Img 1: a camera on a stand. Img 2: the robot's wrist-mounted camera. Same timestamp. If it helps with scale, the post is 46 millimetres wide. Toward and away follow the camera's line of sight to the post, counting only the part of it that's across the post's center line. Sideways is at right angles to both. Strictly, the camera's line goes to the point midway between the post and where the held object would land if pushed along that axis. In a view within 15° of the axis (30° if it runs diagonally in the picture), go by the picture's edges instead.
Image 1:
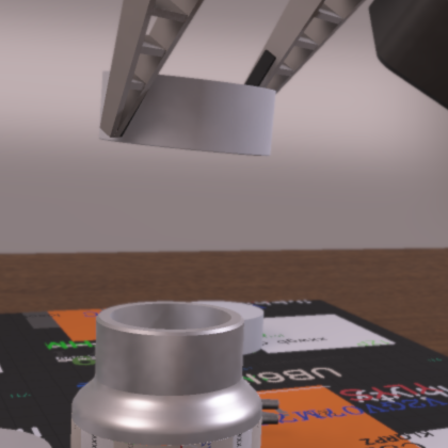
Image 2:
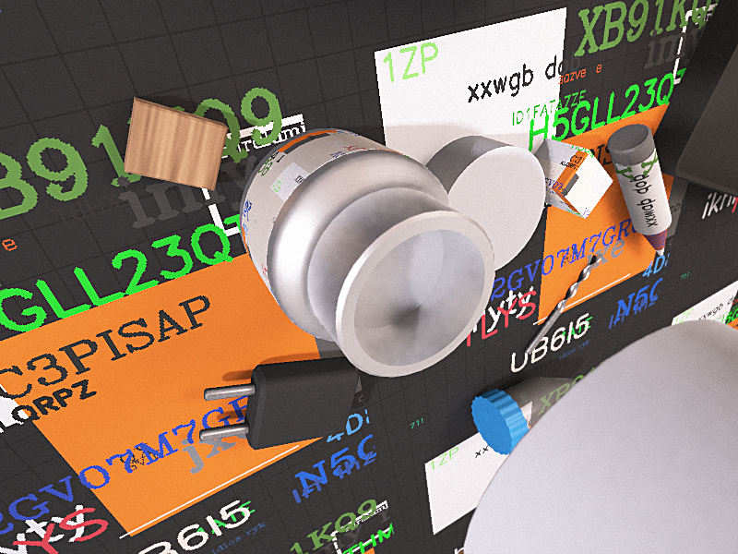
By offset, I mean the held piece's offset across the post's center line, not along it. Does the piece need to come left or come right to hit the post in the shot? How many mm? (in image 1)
Left, 2.9 mm
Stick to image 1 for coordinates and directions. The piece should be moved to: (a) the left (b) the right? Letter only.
a
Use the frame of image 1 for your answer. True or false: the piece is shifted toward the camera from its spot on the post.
True
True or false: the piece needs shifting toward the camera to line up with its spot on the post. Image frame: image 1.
False
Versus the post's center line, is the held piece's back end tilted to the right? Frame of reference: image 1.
yes
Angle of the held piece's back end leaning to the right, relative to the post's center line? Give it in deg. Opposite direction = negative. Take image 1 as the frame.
+2.5
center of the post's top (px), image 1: (171, 315)
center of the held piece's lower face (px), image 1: (186, 147)
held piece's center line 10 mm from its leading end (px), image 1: (188, 114)
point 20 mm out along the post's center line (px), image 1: (173, 253)
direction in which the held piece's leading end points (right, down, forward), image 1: [-0.10, 0.98, 0.15]
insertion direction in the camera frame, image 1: [-0.06, 0.98, 0.17]
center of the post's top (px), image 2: (423, 302)
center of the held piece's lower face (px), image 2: (608, 467)
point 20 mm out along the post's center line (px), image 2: (476, 348)
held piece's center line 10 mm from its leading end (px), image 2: (673, 528)
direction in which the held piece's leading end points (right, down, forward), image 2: [-0.42, -0.45, 0.79]
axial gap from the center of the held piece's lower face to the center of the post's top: 53.2 mm
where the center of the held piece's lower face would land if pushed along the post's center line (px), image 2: (415, 296)
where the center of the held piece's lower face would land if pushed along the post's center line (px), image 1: (180, 317)
